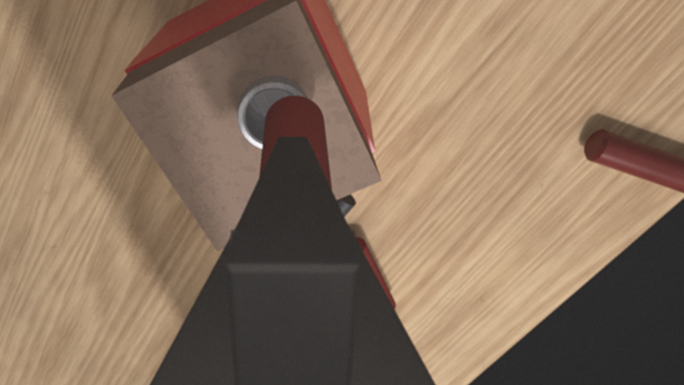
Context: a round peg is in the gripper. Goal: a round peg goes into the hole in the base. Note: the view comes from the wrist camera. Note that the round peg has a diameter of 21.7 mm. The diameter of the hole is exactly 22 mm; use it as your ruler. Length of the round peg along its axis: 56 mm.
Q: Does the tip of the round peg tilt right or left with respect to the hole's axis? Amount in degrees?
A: 1° right
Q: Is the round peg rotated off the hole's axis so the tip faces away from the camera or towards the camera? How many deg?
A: 2° towards
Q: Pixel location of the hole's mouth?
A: x=274, y=118
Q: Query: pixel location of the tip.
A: x=294, y=123
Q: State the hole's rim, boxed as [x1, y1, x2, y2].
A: [244, 90, 303, 144]
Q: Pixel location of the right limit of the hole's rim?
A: x=303, y=117
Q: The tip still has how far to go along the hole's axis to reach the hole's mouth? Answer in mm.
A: 5.2 mm
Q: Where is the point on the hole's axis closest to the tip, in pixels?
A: x=274, y=123
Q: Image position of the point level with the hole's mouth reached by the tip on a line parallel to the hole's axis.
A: x=294, y=117
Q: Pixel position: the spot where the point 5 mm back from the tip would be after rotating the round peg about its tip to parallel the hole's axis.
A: x=294, y=128
